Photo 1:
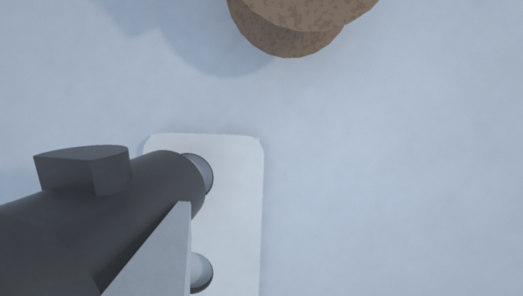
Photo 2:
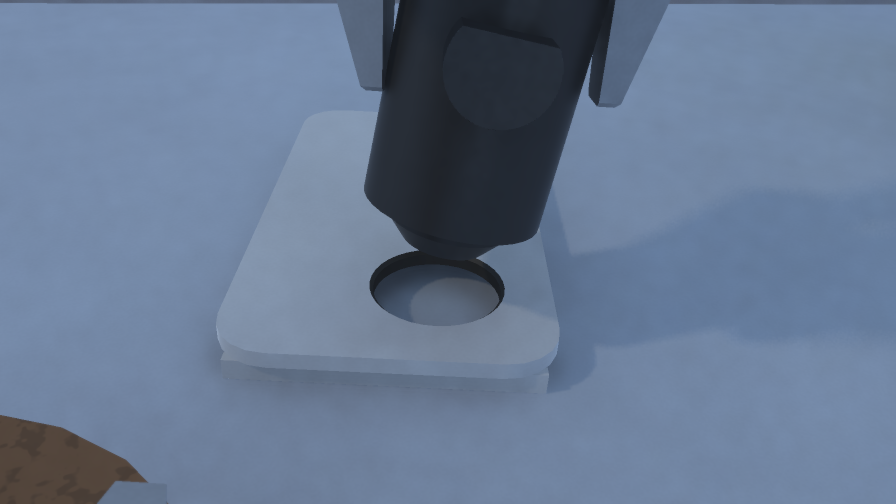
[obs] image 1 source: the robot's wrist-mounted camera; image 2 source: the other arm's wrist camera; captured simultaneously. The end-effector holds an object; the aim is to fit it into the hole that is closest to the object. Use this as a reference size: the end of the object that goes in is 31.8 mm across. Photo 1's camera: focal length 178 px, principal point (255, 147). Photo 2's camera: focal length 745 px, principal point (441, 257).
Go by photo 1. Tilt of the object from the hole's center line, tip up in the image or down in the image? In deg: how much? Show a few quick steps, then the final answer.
Tip at (178, 180)
50 mm back along its center line: (102, 235)
If it were straight, that would be at (124, 223)
The difference has a component of 13.0 px down in the image
At about 2.61 px/mm, that's 13.0 / 2.61 = 5.0 mm
Its rear end leans asin(5.0 / 50) = 6° that way, so its tip points up in the image
Answer: up, 6 degrees
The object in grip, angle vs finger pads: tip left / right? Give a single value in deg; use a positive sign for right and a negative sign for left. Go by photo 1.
10
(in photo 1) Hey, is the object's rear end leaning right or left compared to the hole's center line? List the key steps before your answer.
Tip at (178, 180)
50 mm back along its center line: (102, 235)
If it were straight, that would be at (124, 223)
The difference has a component of 25.1 px left
At about 2.88 px/mm, that's 25.1 / 2.88 = 8.7 mm
Its rear end leans asin(8.7 / 50) = 10° that way, so its tip points right
Answer: left
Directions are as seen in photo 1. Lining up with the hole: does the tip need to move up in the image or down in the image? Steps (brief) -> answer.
Tip at (178, 180), hole at (188, 177)
Gap along the axis ≈ 16.2 mm
Pushed straight in, it lands at (187, 173)
Its miss has a component of 4.6 px up in the image
Scale that way ≈ 1.34 px/mm
Offset = 4.6 / 1.34 = 3.4 mm
Answer: down
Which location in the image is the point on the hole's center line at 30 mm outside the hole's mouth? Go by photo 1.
(170, 193)
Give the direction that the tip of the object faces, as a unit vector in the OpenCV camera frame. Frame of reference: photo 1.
[0.13, -0.22, 0.97]
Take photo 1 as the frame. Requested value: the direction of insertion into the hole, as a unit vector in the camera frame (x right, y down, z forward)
[-0.05, -0.13, 0.99]
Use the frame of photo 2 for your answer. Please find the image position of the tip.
(443, 240)
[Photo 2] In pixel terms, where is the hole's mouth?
(437, 284)
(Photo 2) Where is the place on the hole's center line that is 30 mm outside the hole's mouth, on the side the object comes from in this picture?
(442, 185)
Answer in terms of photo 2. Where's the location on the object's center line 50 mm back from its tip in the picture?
(491, 44)
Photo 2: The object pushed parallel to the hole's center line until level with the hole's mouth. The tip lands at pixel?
(439, 292)
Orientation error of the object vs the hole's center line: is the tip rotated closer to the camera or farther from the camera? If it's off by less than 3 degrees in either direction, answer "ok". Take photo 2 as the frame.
closer
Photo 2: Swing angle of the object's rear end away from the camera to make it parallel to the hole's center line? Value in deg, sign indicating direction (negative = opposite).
-6
